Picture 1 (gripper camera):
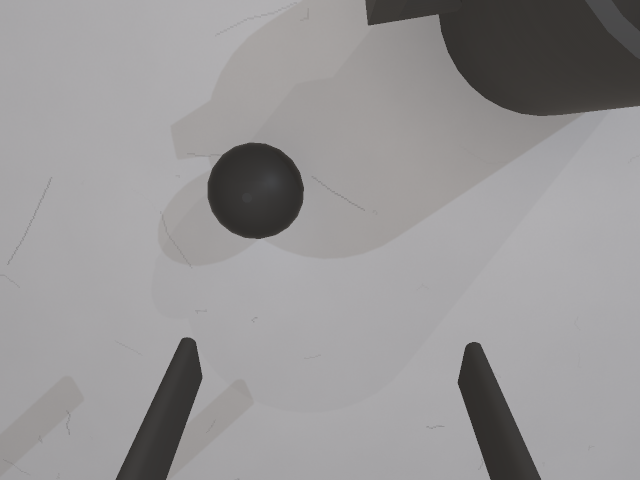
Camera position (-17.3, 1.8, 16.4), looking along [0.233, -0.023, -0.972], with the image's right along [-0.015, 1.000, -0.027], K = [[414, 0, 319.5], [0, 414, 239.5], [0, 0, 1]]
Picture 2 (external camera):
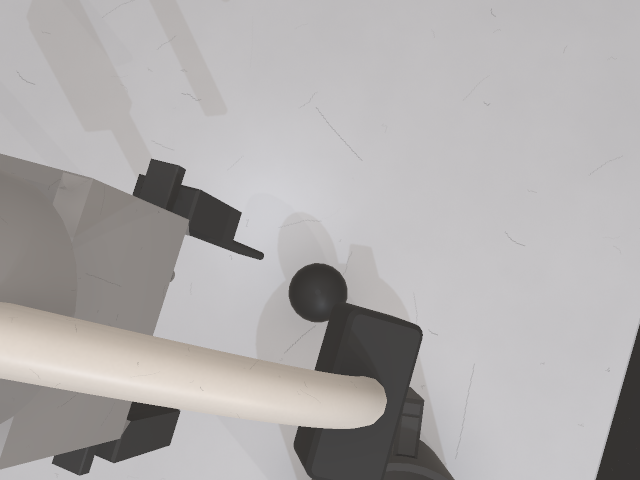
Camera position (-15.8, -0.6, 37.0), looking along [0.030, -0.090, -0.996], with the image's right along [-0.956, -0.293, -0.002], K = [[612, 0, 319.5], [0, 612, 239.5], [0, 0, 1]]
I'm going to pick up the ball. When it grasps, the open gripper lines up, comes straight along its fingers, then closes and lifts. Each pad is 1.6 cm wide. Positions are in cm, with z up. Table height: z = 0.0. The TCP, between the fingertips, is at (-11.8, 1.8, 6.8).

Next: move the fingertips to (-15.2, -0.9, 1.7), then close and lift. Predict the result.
It's held firmly, and lifts cleanly.

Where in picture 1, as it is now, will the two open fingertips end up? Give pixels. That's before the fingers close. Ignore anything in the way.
(164, 201) and (350, 203)

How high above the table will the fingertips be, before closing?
1.7 cm

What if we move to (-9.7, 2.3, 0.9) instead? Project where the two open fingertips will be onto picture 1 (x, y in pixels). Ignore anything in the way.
(259, 331) and (424, 334)

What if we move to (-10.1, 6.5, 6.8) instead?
(378, 421) and (634, 427)

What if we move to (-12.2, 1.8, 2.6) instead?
(235, 288) and (425, 291)

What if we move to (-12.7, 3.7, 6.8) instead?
(270, 328) and (538, 332)
